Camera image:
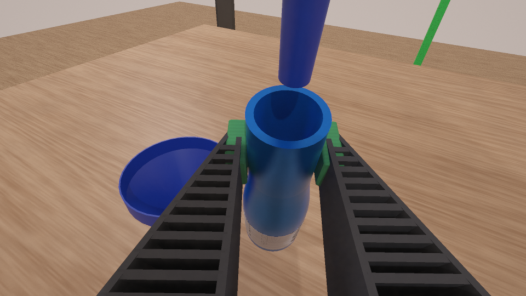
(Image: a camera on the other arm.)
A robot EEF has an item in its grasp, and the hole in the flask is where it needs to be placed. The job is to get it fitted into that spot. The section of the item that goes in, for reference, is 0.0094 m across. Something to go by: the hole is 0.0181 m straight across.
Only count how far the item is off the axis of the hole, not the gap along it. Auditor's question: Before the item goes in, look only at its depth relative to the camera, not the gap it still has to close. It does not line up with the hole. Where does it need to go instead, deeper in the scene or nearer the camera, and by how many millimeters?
Nearer the camera, 1.8 mm
